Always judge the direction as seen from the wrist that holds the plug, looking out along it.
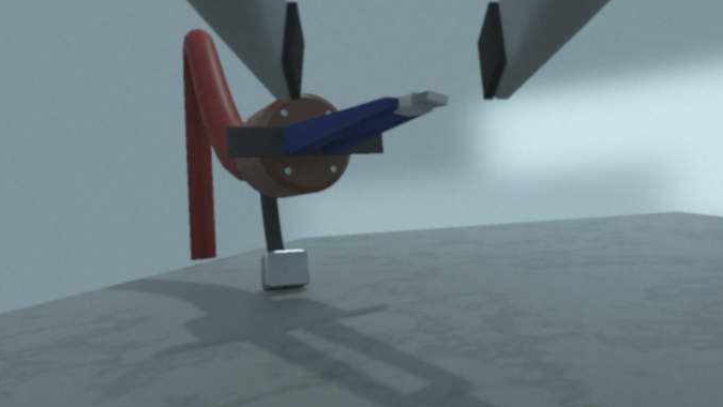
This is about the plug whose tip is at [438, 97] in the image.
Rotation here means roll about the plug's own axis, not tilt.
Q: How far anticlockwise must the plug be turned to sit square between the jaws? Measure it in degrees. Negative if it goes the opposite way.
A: -11
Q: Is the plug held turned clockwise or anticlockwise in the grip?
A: Anticlockwise
